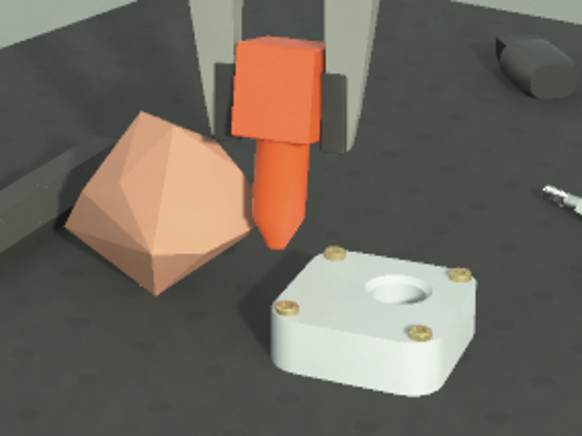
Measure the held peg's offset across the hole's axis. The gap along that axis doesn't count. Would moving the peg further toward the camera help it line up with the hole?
Yes
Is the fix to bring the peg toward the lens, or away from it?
Toward the lens, 10.5 mm.
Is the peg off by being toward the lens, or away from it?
Away from the lens, 10.5 mm.
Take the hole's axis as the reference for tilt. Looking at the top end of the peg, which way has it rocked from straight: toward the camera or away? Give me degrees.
Away from the camera, 11°
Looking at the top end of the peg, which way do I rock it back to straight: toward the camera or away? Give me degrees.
Toward the camera, 11°
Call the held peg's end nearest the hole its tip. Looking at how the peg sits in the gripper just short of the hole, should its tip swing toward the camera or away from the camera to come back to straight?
Its tip should swing 11° away from the camera.
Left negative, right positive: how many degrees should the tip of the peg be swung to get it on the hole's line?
3°
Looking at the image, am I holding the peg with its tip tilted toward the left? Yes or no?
Yes
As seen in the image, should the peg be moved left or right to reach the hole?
Right
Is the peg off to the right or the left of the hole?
It's off to the left.
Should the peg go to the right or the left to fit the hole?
It should go to the right.
